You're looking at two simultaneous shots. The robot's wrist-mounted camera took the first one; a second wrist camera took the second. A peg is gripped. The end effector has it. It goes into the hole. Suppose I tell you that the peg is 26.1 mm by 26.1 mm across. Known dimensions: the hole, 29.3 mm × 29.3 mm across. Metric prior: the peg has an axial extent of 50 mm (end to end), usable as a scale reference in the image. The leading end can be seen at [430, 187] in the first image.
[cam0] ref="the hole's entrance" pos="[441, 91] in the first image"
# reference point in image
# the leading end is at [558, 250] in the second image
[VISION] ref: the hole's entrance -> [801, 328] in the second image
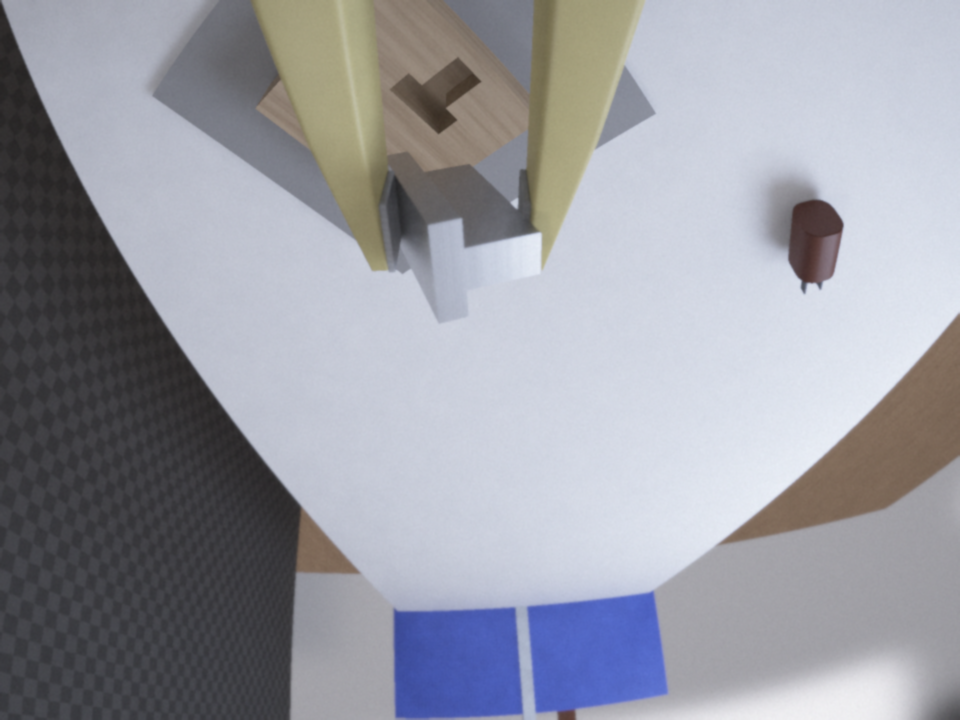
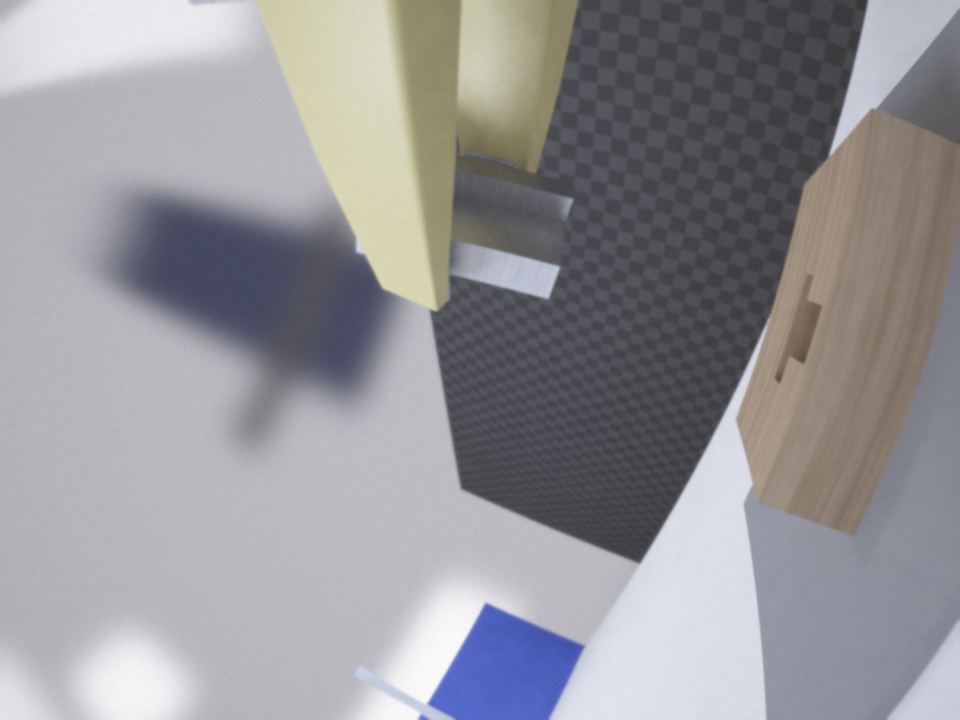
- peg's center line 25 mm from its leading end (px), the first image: [454, 220]
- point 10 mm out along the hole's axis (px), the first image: [441, 101]
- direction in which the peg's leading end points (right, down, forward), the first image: [-0.34, -0.61, 0.71]
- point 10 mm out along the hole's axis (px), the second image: [764, 315]
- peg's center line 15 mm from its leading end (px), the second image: [502, 235]
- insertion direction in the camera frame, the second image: [0.88, 0.32, -0.35]
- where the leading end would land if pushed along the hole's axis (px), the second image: [798, 326]
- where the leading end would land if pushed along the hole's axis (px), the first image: [433, 96]
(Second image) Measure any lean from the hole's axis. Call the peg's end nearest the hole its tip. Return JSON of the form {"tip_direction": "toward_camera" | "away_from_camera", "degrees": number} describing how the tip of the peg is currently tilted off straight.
{"tip_direction": "away_from_camera", "degrees": 22}
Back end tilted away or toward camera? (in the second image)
toward
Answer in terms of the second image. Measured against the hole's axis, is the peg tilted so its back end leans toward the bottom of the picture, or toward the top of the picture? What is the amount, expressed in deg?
0°
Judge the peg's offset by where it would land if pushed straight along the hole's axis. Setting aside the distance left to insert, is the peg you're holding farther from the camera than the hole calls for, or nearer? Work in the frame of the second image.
Farther
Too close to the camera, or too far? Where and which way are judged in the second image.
Too far.
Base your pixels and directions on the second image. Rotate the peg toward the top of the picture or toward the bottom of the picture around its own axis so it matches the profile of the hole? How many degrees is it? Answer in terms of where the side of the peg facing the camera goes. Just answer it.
39° up
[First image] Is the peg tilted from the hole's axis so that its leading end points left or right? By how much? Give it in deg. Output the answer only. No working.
16° left
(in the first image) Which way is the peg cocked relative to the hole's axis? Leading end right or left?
left
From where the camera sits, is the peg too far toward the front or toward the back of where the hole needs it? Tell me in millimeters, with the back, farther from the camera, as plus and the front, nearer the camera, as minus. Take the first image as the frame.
+2.6 mm
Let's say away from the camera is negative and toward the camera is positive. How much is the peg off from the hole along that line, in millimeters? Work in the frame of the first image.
-2.6 mm
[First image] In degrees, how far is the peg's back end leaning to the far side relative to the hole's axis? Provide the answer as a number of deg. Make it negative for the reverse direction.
-15
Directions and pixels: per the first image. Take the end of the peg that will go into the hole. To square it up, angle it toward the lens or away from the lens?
Toward the lens
